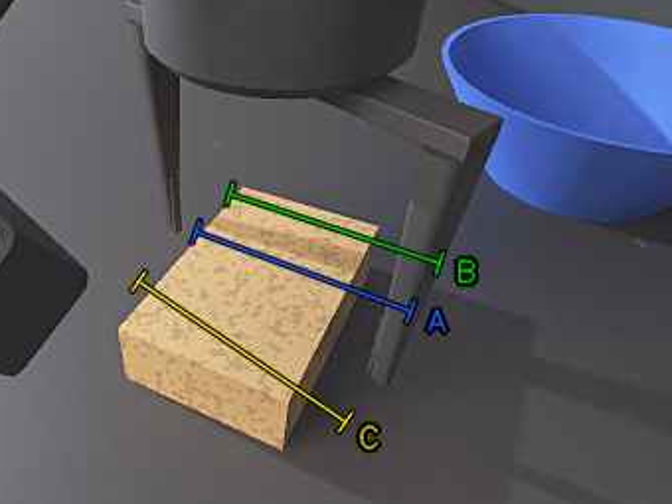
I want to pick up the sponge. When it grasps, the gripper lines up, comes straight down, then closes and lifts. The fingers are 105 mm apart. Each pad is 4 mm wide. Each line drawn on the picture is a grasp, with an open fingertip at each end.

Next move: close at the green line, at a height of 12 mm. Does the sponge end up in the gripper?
No.
